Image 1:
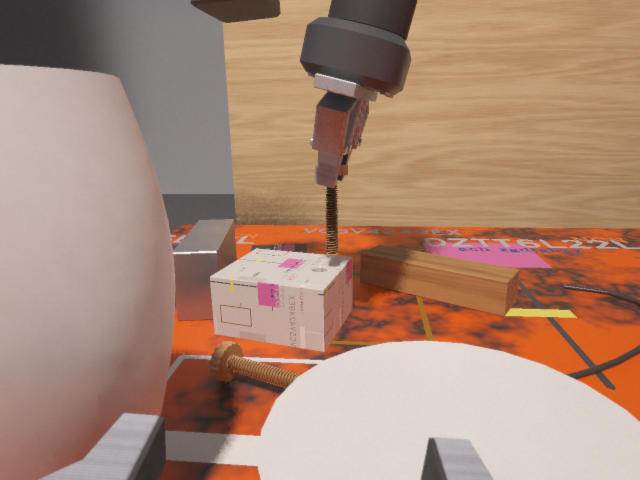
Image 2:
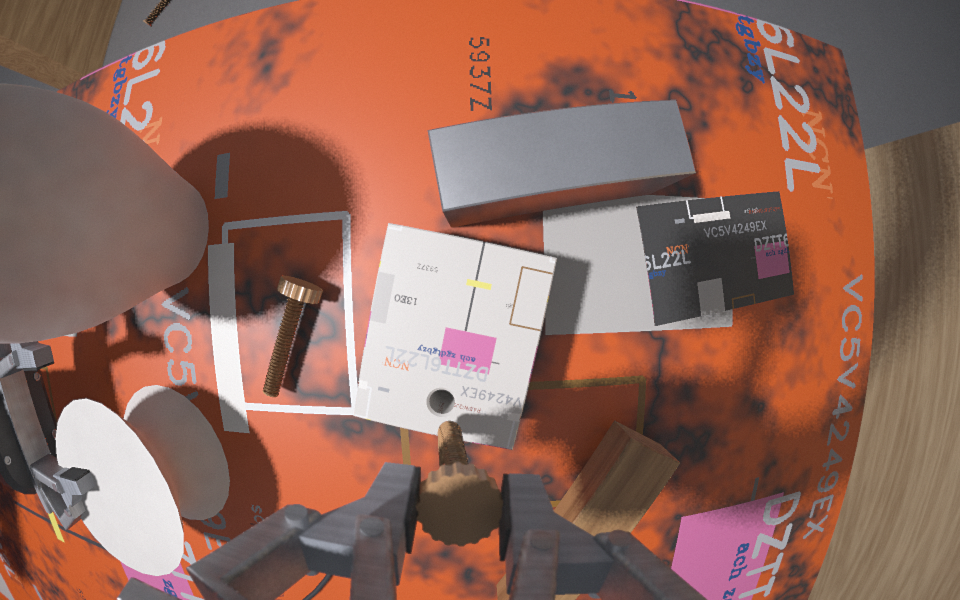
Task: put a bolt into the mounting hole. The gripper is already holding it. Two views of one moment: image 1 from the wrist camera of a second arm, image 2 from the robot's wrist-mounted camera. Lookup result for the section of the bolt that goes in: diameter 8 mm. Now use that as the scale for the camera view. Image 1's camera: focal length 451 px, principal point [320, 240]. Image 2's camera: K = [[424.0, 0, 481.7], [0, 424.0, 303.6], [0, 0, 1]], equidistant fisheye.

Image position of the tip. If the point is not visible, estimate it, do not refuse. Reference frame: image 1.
[332, 254]

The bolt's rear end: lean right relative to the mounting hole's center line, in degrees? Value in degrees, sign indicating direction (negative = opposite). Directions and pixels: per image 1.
0

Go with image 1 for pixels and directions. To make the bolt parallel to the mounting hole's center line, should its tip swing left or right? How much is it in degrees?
0°

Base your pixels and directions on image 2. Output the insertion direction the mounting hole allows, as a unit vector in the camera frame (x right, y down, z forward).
[-0.01, -0.07, 1.00]

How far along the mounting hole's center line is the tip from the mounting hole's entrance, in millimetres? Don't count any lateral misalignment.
8.6 mm

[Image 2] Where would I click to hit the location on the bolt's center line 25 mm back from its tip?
[453, 461]

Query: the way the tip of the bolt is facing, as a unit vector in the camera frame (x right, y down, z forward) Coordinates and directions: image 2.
[-0.12, -0.05, 0.99]

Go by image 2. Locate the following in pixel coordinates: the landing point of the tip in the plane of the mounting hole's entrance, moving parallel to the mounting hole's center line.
[451, 422]

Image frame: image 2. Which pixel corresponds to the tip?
[449, 431]

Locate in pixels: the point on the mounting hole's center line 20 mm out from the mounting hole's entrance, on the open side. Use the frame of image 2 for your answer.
[436, 421]

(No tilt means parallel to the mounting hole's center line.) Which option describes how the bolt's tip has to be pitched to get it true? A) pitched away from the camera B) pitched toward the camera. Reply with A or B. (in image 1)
A

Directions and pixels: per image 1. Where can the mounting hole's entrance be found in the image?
[319, 269]

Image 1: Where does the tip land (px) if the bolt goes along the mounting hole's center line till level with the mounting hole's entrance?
[332, 267]

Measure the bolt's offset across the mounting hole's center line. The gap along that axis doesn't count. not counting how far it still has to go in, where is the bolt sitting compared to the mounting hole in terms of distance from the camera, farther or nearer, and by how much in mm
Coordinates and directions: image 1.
farther, 2.2 mm

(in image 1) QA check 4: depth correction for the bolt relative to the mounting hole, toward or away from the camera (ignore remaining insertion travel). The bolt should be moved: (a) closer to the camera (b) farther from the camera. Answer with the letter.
a

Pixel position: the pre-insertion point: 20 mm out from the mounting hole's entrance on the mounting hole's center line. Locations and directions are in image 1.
[319, 236]

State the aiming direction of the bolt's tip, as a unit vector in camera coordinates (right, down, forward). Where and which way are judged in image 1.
[0.02, 0.99, 0.17]

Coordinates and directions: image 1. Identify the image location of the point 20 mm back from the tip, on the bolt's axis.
[331, 220]

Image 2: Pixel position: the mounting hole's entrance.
[441, 402]

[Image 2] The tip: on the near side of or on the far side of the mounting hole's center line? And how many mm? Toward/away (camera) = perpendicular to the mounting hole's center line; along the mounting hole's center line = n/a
Far side, 6.5 mm

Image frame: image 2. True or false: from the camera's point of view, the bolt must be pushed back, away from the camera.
False
